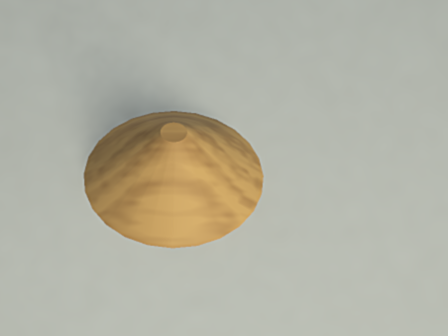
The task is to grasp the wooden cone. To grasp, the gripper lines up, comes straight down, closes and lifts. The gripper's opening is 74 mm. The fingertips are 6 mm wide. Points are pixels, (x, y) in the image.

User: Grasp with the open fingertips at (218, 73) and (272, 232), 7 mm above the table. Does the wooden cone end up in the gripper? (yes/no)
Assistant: no
